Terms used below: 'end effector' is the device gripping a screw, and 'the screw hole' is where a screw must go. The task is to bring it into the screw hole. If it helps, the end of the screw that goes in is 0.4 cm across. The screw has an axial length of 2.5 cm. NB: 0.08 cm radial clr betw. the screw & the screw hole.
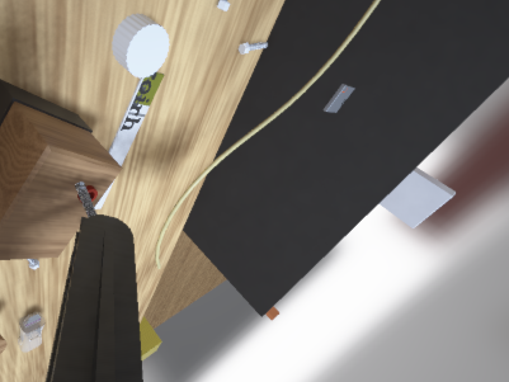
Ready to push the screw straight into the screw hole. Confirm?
No. Tilt the screw's tail end 14 deg right and 17 deg to the near side, pivoting on its tip. Move the screw 12.1 mm to the far side. Then push it straight in.
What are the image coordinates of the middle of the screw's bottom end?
(79, 183)
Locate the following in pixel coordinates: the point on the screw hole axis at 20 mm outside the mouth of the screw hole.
(113, 228)
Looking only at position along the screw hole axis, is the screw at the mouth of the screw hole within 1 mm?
Yes
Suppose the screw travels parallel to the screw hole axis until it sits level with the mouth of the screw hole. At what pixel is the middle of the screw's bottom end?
(78, 182)
